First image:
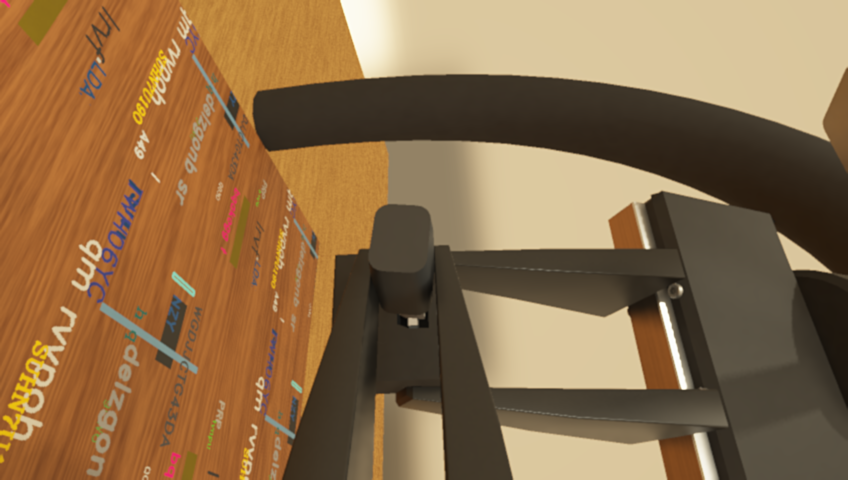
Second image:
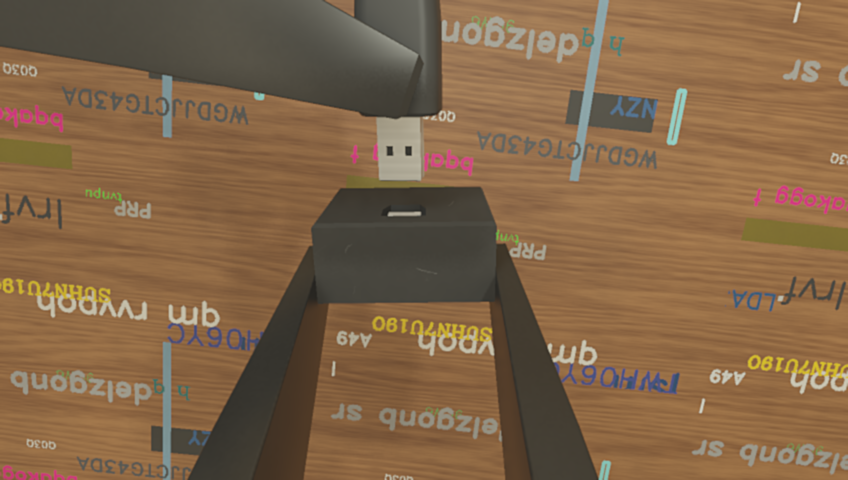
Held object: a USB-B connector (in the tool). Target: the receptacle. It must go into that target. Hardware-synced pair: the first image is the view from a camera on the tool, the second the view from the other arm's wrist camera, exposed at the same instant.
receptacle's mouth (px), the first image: (412, 311)
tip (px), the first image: (410, 302)
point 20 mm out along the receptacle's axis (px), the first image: (407, 280)
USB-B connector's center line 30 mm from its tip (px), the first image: (401, 246)
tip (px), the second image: (403, 177)
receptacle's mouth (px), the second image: (404, 210)
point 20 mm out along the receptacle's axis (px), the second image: (401, 106)
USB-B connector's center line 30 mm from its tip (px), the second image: (398, 9)
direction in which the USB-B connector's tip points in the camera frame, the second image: [0.02, 0.95, 0.32]
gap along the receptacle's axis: 6.6 mm
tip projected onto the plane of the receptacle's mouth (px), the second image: (404, 209)
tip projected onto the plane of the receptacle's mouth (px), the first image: (412, 311)
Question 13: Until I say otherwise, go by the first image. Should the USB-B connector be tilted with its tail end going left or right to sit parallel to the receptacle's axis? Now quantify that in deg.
0.0°
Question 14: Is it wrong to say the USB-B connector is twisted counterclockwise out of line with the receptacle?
Yes
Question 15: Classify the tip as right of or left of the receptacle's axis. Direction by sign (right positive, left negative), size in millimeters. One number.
0.0
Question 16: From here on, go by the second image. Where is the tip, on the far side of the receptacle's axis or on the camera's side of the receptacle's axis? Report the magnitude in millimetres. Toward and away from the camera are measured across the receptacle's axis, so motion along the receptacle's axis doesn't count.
0.0 mm
